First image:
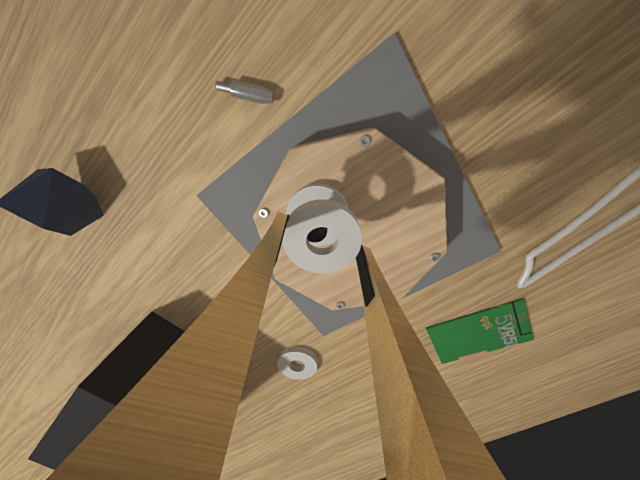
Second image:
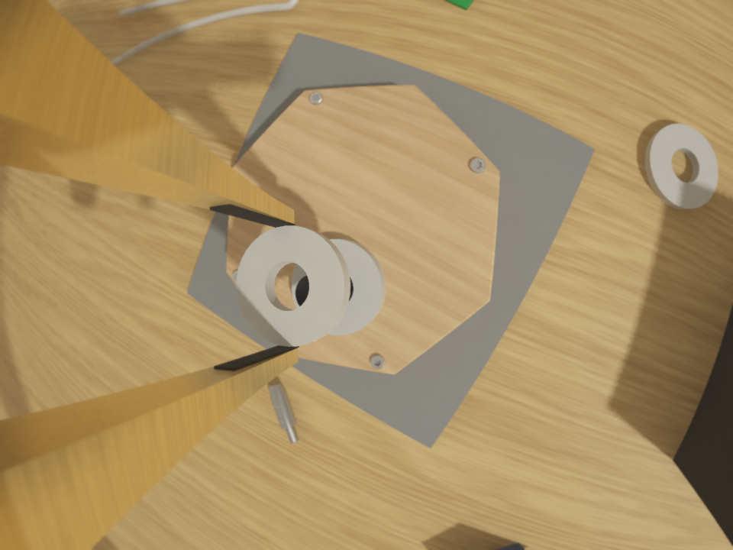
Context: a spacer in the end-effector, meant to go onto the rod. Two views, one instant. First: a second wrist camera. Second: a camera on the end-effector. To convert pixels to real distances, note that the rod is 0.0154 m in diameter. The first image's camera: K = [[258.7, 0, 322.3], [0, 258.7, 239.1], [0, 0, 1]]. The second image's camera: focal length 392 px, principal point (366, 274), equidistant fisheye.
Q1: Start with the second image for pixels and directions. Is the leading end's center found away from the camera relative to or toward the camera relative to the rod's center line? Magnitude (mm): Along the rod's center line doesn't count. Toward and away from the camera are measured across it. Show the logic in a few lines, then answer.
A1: The second image: leading end at (295, 286), rod at (313, 294)
The first image: leading end at (322, 235), rod at (314, 230)
Let g be the gap along the axis, d the offset away from the second image's camera, and s the offset downward in the second image
s ≈ -4.8 mm
In the second image it looks 5.4 mm out along the axis: 0.43 g + 0.9 d + 0.03 s = 5.4
In the first image it looks 1.2 mm out along the axis: 0.41 g - 0.91 d + 0.02 s = 1.2
Solving: g = 8.2 mm, d = 2.3 mm
Answer: Away, 2.3 mm
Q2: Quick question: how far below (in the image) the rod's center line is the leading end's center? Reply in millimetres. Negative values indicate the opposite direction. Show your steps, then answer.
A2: Leading end at (295, 286), rod at (313, 294)
Gap along the axis ≈ 8.1 mm
Pushed straight on, it lands at (304, 283)
Its miss has a component of 12.7 px up in the image
Scale that way ≈ 2.64 px/mm
Offset = 12.7 / 2.64 = 4.8 mm
Answer: -4.8
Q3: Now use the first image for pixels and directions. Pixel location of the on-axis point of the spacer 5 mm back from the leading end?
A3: (322, 239)
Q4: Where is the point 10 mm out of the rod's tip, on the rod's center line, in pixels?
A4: (312, 238)
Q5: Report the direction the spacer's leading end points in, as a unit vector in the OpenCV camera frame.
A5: [0.00, -0.50, 0.87]
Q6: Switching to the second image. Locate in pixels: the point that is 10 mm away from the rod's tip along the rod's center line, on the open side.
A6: (301, 298)
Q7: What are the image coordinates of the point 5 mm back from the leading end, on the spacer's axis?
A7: (289, 286)
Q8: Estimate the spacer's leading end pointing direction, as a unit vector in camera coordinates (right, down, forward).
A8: [0.25, 0.02, 0.97]
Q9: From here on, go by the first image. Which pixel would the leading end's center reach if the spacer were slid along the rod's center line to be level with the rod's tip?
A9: (323, 229)
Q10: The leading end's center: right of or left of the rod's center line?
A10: Right
